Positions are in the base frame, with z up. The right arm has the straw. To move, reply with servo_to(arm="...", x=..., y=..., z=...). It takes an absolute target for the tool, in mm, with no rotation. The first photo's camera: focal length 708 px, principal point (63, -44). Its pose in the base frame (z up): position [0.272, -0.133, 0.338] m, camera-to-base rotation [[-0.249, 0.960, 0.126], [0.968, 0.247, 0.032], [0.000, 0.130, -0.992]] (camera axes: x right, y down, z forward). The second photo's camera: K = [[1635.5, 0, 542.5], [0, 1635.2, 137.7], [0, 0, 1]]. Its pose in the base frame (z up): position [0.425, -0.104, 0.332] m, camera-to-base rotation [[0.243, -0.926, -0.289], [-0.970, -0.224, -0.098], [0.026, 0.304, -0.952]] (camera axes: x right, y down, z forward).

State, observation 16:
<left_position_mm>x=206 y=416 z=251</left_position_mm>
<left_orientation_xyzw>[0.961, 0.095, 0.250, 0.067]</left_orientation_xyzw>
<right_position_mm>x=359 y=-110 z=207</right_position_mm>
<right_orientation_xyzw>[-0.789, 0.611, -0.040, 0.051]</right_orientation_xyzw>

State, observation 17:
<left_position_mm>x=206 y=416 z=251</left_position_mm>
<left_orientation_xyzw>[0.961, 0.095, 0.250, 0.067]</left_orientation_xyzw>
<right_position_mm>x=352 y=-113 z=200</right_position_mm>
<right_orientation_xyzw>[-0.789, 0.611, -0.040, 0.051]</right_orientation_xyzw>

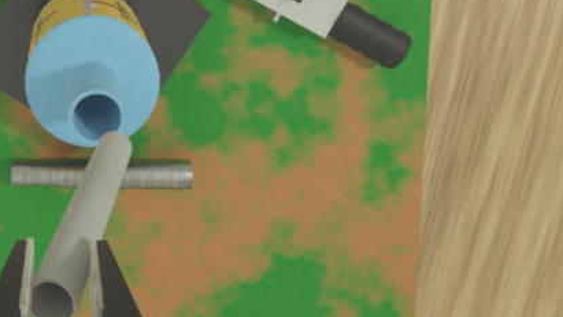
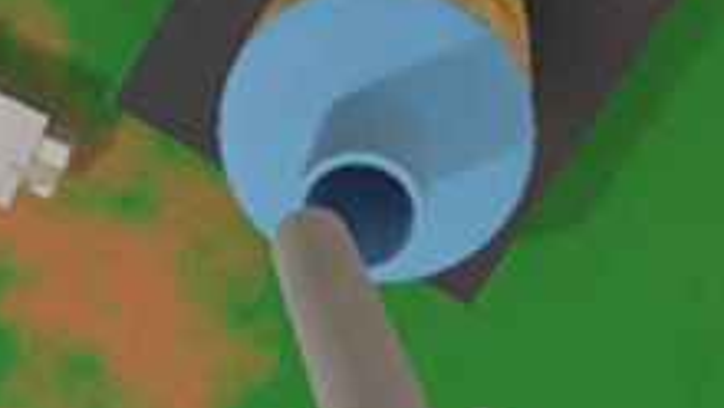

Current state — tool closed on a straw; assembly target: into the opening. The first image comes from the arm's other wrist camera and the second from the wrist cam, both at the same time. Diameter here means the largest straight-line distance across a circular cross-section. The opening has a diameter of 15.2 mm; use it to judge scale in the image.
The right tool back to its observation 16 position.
servo_to(arm="right", x=359, y=-110, z=207)
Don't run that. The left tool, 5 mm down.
servo_to(arm="left", x=206, y=416, z=246)
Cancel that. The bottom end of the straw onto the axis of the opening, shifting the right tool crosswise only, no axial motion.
servo_to(arm="right", x=350, y=-118, z=200)
